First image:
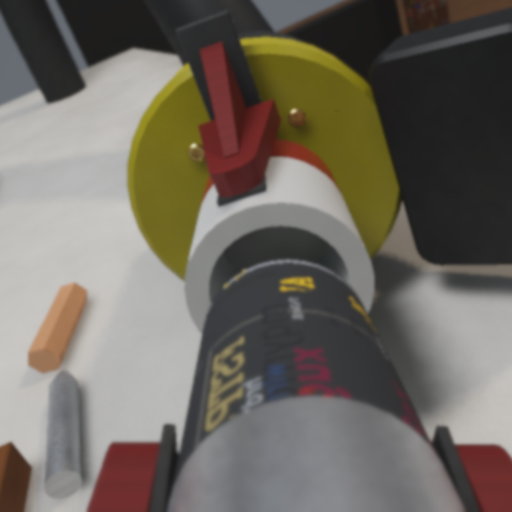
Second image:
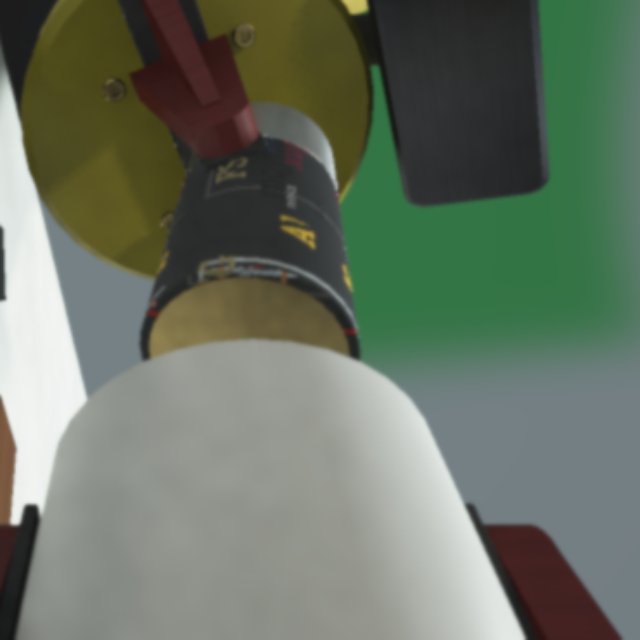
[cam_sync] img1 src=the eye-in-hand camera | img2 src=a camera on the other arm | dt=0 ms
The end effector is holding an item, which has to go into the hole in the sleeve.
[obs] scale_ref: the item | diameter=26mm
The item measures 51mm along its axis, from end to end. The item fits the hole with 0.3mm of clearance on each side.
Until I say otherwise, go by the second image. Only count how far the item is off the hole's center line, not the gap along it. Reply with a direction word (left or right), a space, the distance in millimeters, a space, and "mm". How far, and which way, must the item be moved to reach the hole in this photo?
left 2.3 mm
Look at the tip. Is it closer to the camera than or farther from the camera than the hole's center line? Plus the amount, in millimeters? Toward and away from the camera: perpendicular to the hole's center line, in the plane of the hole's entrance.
closer, 0.6 mm
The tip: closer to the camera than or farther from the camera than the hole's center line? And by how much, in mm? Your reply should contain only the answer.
closer, 0.6 mm
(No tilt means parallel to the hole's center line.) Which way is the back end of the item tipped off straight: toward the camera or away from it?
The back end is tipped toward the camera.
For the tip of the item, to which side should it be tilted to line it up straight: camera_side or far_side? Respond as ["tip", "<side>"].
["tip", "camera_side"]
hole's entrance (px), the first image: (279, 290)
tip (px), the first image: (286, 337)
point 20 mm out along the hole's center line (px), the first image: (286, 361)
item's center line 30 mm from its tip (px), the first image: (306, 484)
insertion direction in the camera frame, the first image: [-0.01, -0.33, 0.95]
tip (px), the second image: (246, 357)
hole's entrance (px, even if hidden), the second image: (241, 487)
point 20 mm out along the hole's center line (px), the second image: (226, 349)
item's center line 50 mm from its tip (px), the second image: (260, 168)
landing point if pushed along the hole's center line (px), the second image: (265, 481)
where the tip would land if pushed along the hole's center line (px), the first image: (280, 279)
